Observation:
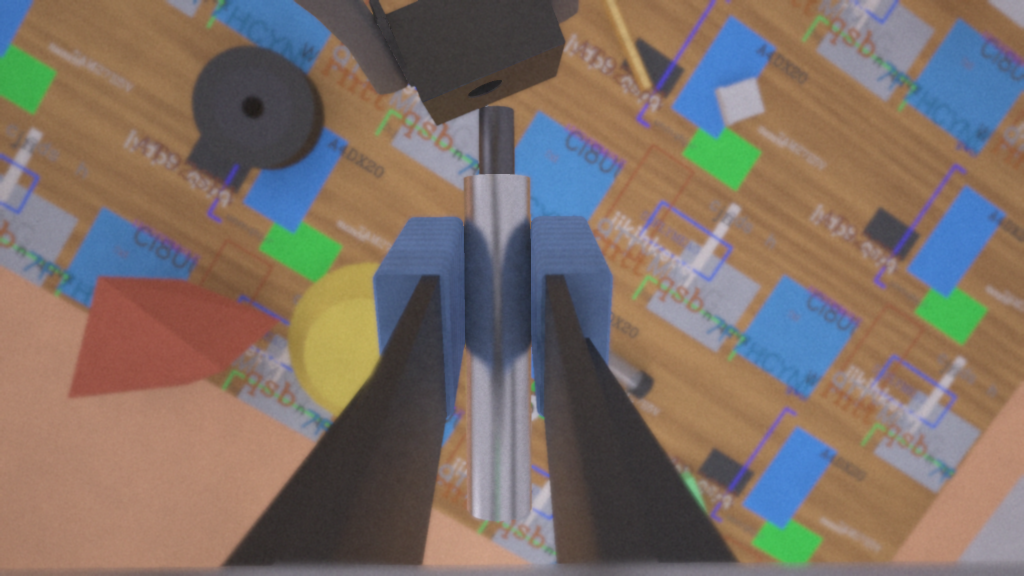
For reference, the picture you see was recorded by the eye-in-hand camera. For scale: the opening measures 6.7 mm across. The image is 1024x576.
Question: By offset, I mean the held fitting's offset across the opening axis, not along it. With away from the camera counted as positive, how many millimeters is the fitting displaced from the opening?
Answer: -5.7 mm

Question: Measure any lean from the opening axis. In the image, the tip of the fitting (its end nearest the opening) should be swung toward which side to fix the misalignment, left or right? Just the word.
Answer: left

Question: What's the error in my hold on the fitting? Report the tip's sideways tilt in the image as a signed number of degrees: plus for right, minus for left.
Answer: 22°

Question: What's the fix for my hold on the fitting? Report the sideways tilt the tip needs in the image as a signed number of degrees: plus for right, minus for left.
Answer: -22°

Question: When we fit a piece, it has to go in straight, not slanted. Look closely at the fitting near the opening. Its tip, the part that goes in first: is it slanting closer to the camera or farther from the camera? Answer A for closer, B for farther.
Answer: B
